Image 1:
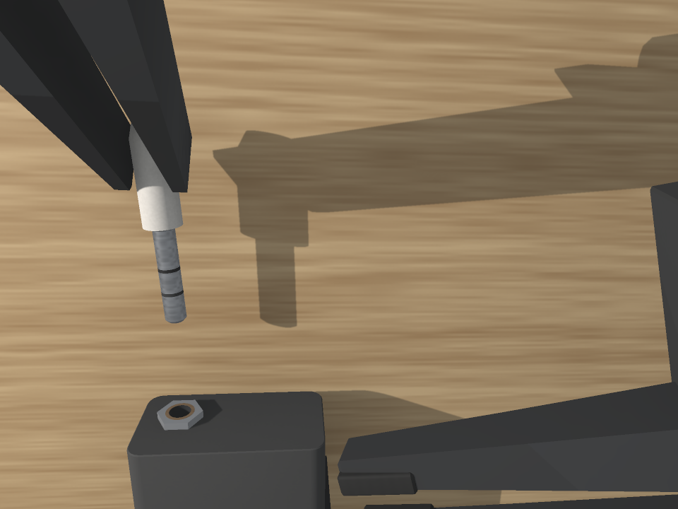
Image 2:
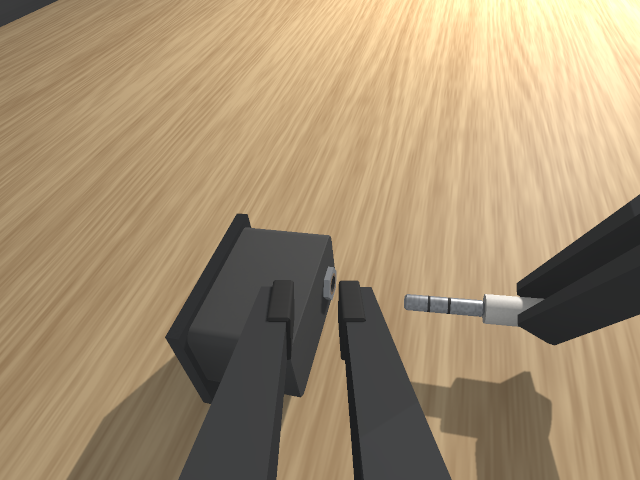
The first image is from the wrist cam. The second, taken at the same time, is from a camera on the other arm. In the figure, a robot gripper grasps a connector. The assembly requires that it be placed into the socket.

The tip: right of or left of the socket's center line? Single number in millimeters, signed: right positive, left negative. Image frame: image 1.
1.4
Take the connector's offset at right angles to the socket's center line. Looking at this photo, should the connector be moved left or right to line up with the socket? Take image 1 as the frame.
It should be moved left.
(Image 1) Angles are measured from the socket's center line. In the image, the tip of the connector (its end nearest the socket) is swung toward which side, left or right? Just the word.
right
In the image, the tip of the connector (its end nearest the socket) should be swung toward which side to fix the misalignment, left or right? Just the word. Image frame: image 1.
left
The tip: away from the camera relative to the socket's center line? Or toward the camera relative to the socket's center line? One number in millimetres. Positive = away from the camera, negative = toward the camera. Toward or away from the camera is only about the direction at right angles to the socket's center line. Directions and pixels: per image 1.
5.5
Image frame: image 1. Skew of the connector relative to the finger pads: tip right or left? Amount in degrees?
Right, 5°
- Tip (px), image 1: (176, 320)
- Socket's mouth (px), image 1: (180, 411)
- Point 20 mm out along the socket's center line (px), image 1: (174, 354)
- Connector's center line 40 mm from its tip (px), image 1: (158, 191)
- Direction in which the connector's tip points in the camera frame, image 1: [0.03, 0.94, 0.33]
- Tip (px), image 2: (404, 301)
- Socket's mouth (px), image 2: (332, 283)
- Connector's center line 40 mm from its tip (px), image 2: (512, 311)
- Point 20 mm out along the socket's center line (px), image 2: (382, 289)
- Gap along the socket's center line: 28.5 mm
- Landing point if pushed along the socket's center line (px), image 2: (334, 292)
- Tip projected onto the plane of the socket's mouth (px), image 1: (183, 400)
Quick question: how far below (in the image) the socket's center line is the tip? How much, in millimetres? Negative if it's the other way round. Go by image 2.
3.6
